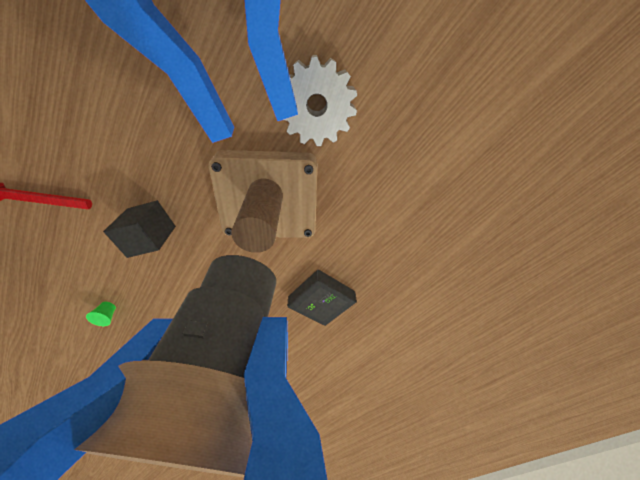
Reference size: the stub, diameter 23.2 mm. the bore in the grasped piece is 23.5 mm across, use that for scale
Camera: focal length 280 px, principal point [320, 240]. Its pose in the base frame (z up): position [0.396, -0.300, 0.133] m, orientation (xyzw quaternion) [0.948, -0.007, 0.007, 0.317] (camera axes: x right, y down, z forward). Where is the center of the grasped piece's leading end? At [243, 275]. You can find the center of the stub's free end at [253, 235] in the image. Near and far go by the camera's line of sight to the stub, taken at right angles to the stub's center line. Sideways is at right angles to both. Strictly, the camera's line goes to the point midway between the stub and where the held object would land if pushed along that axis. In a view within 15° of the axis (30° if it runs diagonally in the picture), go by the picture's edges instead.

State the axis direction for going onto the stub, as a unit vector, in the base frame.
[0.00, 0.00, -1.00]
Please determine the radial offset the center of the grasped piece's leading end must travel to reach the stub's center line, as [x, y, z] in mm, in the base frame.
[-0.2, 1.9, 0.0]
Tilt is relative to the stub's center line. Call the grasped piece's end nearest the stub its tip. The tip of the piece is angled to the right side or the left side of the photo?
It is angled to the right side.
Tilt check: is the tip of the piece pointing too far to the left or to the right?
right
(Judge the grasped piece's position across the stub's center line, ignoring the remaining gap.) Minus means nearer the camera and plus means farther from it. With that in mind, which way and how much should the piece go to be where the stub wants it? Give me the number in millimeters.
-1.7 mm
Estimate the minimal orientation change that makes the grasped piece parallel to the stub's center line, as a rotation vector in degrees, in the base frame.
[-11, 7, 0]
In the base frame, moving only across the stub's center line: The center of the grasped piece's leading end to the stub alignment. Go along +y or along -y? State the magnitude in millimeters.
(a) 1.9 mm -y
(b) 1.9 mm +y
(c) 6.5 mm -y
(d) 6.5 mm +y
b
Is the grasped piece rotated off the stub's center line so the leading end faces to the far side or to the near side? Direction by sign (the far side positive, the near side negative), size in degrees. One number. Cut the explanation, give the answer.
-13
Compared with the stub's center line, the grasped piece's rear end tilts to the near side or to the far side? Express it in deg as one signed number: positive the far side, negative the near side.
13
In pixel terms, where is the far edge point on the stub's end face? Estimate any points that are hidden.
[248, 251]
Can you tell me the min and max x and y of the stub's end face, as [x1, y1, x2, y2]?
[231, 217, 275, 252]
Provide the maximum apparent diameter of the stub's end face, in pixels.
44 px
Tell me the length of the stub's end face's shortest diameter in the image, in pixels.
34 px
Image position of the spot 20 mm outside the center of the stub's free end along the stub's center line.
[246, 260]
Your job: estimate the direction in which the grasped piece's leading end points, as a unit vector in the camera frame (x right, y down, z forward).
[0.11, -0.74, 0.67]
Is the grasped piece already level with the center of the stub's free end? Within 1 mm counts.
no
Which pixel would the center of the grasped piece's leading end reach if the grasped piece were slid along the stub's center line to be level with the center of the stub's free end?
[254, 238]
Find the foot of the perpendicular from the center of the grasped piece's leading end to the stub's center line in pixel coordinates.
[242, 272]
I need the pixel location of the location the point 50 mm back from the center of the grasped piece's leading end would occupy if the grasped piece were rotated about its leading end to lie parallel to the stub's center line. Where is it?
[212, 387]
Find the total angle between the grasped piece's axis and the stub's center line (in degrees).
13°
